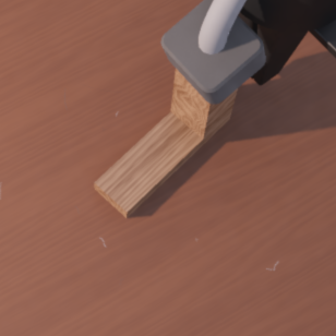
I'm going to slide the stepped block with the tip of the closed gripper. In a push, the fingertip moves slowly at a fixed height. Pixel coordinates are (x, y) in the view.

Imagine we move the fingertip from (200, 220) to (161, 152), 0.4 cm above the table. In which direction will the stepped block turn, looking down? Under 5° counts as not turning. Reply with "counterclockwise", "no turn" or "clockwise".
clockwise
